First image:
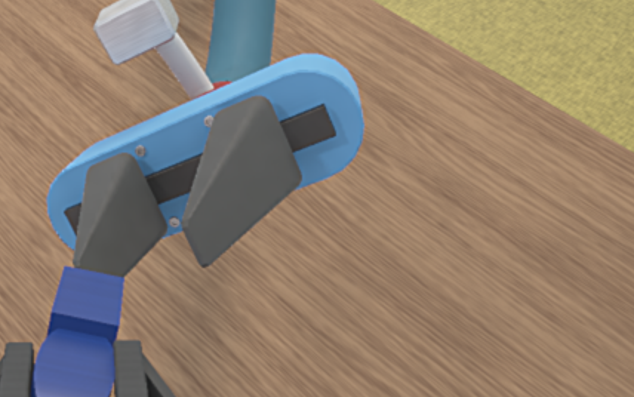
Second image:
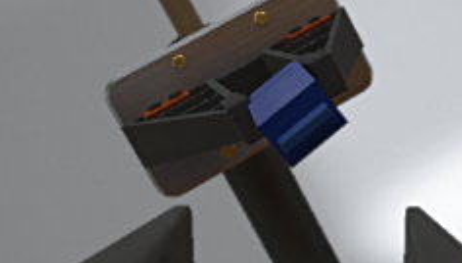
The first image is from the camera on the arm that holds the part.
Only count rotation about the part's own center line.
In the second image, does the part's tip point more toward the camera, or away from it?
toward
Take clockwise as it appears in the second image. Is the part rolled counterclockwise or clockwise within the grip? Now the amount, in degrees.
counterclockwise, 11°
